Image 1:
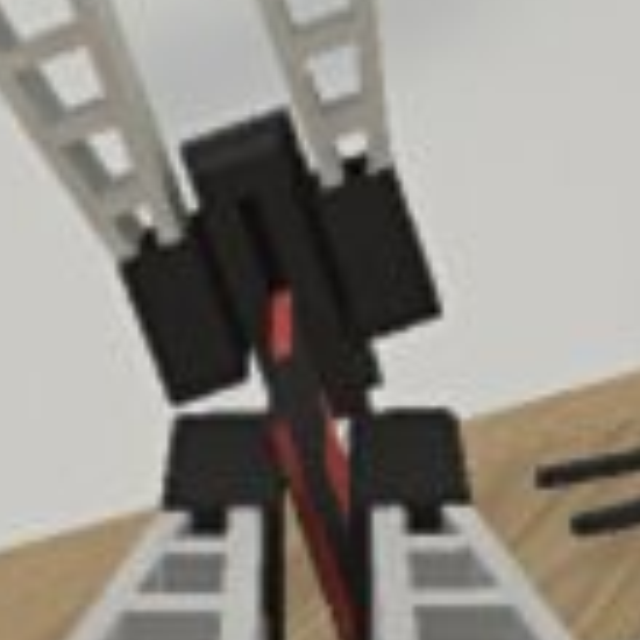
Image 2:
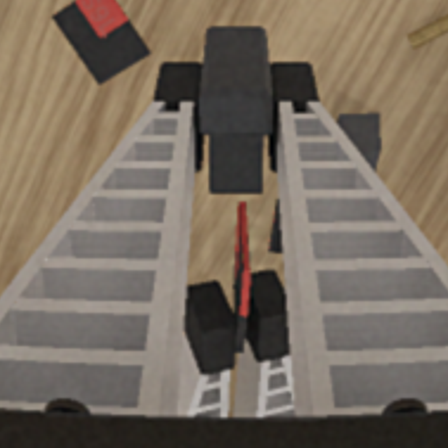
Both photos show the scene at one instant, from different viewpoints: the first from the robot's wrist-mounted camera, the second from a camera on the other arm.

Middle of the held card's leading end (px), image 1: (315, 398)
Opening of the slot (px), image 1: (280, 296)
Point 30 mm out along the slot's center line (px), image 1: (277, 361)
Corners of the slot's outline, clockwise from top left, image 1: (234, 199), (255, 192), (326, 390), (305, 397)
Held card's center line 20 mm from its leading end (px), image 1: (317, 484)
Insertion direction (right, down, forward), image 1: [0.01, -0.30, 0.95]
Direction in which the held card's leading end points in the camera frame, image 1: [0.00, -0.43, 0.90]
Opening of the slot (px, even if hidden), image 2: (236, 155)
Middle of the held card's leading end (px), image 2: (244, 233)
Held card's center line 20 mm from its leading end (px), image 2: (240, 289)
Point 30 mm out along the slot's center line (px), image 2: (235, 263)
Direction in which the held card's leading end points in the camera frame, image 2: [0.05, -0.83, -0.55]
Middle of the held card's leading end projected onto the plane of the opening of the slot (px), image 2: (244, 141)
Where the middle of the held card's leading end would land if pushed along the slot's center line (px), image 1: (314, 339)
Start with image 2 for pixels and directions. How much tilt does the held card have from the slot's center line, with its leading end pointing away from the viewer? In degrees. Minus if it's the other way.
-8
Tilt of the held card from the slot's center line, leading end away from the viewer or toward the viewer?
Toward
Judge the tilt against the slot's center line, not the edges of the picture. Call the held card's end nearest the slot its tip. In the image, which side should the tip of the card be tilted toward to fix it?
Left
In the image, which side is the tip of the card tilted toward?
Right
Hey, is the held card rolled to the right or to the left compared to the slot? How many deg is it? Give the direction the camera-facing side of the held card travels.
2° right
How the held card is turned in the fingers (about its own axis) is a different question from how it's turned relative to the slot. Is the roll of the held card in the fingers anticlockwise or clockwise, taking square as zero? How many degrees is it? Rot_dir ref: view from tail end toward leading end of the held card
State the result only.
16° anticlockwise
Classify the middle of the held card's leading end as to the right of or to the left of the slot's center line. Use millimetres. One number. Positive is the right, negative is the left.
1.9
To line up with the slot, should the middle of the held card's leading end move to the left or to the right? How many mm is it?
1.9 mm left
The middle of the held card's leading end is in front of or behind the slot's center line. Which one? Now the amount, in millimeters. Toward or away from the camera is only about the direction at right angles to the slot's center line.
6.1 mm behind
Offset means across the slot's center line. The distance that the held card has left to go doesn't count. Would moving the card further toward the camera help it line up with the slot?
Yes
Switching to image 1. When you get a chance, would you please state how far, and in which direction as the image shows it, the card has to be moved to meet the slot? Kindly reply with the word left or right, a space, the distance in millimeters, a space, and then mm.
left 3.9 mm
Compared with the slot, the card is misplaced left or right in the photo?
Right
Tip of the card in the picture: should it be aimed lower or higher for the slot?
lower
